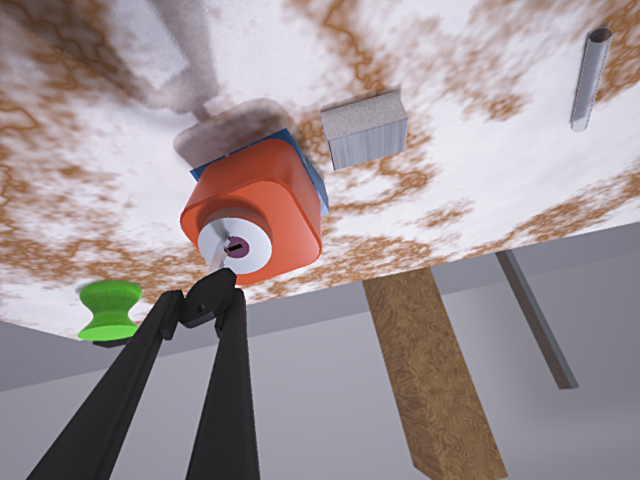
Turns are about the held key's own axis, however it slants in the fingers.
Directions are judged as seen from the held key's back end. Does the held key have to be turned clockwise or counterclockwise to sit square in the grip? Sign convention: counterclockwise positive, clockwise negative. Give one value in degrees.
-28.7
